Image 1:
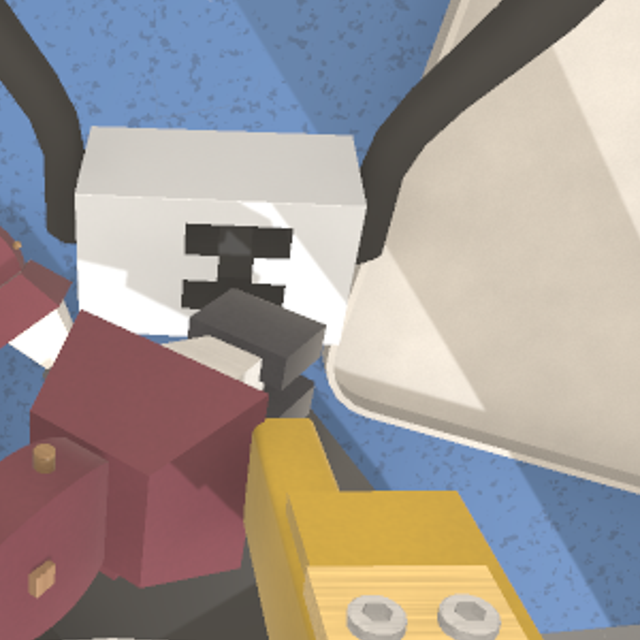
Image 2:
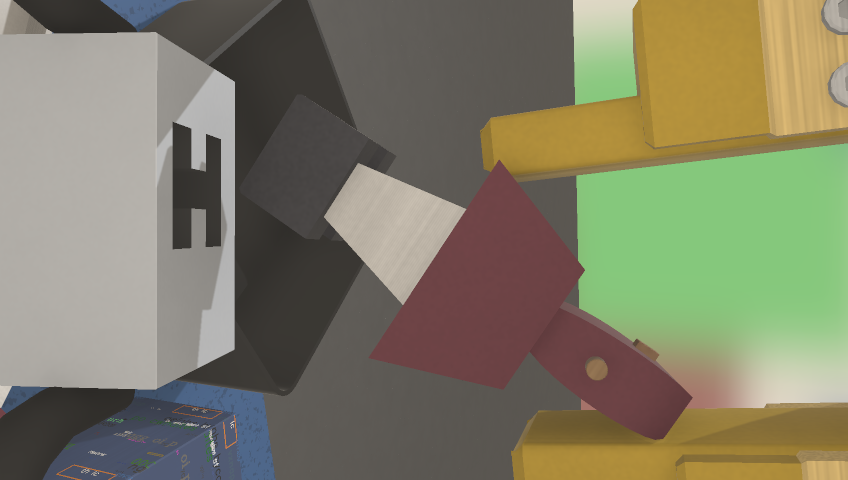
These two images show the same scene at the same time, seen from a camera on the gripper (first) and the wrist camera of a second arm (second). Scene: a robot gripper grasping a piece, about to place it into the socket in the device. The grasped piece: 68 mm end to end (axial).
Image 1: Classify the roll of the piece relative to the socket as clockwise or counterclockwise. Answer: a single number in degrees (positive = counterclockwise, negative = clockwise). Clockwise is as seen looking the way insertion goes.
0
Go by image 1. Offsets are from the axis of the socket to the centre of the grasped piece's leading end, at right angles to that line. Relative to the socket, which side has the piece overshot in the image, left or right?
Right
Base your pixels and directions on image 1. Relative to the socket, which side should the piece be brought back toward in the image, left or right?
Left
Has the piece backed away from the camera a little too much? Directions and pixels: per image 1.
Yes
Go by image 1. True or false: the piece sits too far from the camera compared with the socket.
True
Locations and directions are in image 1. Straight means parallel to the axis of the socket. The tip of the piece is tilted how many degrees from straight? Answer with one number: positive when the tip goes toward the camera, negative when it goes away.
-12°
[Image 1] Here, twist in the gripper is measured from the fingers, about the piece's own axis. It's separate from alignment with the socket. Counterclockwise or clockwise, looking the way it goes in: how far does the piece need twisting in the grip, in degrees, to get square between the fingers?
counterclockwise, 3 degrees
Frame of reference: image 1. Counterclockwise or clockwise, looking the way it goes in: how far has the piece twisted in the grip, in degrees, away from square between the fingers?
clockwise, 3 degrees
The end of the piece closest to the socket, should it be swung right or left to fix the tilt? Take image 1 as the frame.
It should be swung left.
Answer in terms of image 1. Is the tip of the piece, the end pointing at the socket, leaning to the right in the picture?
Yes
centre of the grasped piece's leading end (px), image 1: (273, 349)
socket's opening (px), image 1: (235, 269)
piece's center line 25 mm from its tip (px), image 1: (185, 419)
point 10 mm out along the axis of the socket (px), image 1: (235, 305)
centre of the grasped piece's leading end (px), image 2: (289, 150)
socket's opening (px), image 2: (198, 189)
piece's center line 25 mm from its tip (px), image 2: (417, 236)
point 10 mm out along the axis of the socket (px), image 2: (264, 189)
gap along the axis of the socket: 12 mm
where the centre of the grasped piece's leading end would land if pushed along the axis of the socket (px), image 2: (217, 150)
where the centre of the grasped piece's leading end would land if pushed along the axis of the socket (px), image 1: (271, 305)
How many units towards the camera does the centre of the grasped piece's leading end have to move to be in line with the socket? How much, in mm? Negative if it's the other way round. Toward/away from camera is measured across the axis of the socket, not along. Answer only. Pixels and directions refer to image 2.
8
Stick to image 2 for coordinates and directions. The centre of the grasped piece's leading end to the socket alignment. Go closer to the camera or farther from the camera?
closer
